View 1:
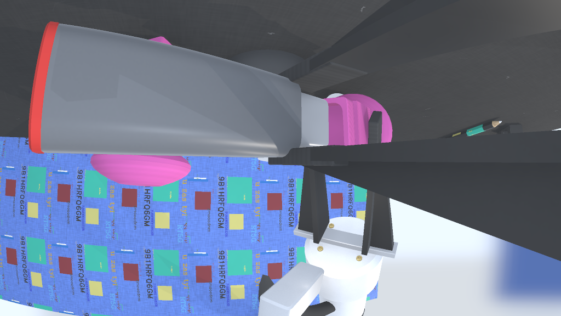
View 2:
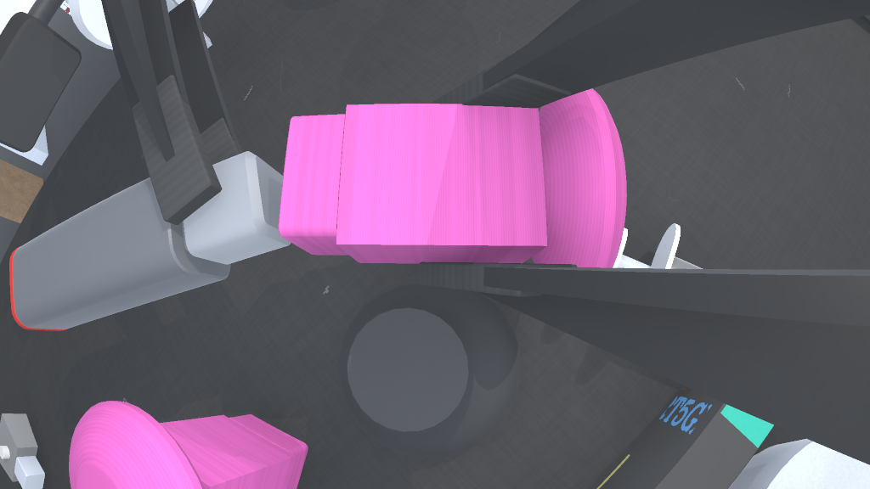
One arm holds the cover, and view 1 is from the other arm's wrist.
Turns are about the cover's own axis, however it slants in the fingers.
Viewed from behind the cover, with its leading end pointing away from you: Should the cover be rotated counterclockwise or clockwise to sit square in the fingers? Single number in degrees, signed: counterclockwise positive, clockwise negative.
9
